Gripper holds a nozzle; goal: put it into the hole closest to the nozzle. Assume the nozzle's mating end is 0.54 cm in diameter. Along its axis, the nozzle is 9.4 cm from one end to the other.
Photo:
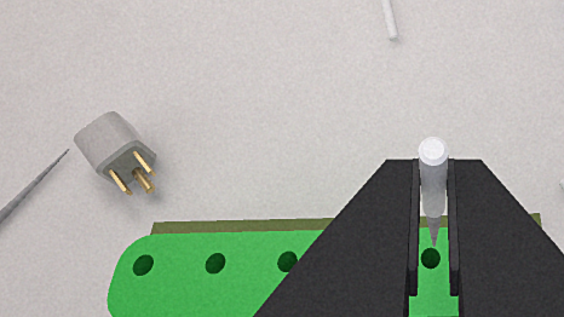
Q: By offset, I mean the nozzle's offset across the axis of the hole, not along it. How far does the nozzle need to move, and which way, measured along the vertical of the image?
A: 2.5 mm toward the bottom
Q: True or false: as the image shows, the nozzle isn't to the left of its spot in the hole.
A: True
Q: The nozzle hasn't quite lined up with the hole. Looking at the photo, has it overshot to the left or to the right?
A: It has overshot to the right.
